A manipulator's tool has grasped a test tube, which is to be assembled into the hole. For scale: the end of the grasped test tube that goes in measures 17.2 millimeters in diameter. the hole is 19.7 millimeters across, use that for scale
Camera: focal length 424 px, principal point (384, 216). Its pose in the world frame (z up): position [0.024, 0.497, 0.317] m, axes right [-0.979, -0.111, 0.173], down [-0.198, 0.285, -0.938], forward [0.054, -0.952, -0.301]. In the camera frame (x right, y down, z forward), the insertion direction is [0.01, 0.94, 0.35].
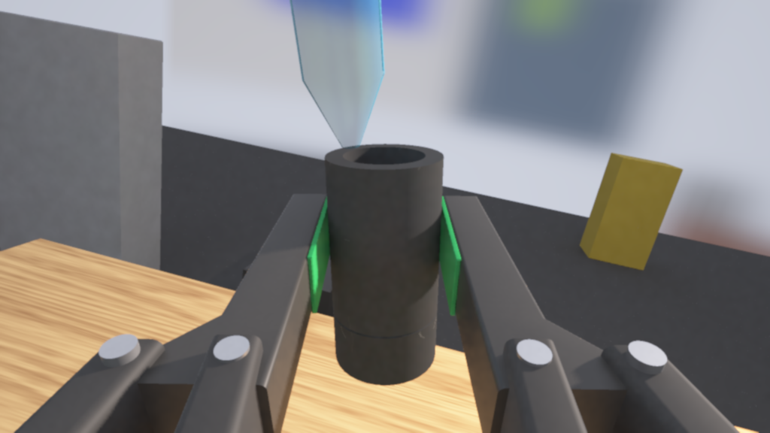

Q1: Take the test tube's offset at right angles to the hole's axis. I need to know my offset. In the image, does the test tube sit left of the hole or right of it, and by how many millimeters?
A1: Left of it, 7.7 mm
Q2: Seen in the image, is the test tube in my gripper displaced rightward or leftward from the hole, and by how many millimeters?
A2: Leftward, 7.7 mm
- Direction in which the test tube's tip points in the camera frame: [0.06, 0.85, 0.53]
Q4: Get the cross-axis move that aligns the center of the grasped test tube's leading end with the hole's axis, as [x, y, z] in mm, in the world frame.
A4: [-6.9, -4.8, 1.5]
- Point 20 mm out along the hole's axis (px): (383, 66)
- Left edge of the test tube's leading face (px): (341, 145)
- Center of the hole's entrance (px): (384, 155)
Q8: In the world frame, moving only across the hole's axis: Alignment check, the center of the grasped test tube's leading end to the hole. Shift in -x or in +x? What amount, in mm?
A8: -x, 6.9 mm
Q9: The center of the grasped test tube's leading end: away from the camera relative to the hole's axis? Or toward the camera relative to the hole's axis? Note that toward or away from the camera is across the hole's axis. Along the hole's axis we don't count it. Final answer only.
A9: Toward
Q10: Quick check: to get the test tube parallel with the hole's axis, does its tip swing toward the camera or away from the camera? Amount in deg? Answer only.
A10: Toward, 11.2°
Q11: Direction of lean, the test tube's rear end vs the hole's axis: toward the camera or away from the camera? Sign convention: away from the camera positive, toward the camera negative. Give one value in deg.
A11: -11.2
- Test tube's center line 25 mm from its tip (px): (338, 25)
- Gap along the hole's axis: 3.2 mm
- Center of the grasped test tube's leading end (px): (350, 145)
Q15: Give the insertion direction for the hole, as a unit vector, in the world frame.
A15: [-0.17, -0.07, -0.98]
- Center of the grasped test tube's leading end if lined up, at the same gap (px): (384, 141)
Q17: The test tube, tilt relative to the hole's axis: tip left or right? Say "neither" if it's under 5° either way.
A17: neither
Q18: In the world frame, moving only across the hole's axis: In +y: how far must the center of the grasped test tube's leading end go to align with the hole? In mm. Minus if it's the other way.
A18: -4.8
